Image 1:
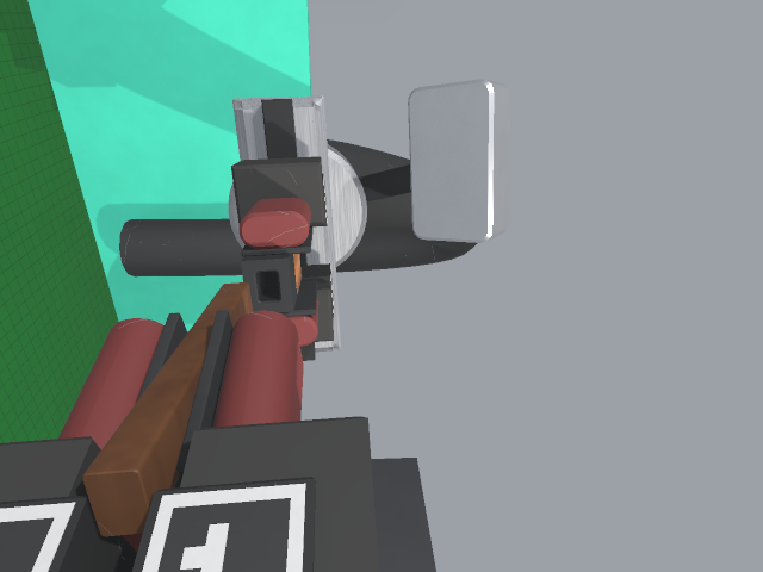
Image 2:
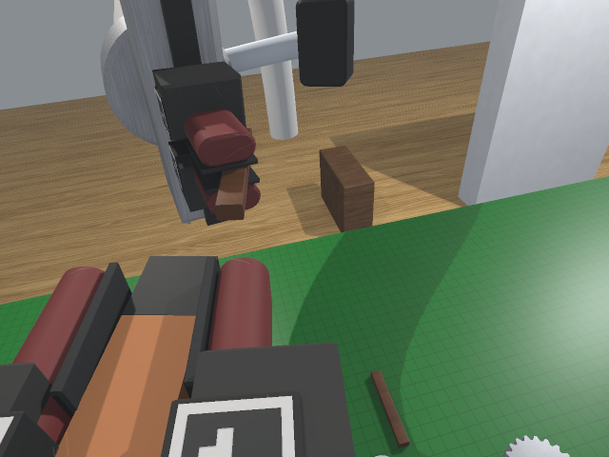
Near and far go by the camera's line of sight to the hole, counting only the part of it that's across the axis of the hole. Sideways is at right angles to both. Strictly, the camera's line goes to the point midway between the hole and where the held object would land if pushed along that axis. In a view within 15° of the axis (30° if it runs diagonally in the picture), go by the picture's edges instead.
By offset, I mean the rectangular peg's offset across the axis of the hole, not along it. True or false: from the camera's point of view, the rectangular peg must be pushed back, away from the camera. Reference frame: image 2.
False
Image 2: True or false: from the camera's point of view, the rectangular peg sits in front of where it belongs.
False
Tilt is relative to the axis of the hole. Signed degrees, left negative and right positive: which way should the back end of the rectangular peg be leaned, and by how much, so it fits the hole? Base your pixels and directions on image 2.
+3°
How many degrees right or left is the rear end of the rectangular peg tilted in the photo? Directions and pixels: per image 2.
3° left.
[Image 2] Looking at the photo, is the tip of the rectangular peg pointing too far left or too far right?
It's pointing too far right.
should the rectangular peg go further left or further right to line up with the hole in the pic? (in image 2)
further left
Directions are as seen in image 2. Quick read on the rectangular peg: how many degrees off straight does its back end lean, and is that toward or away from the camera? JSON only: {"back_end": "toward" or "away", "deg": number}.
{"back_end": "away", "deg": 4}
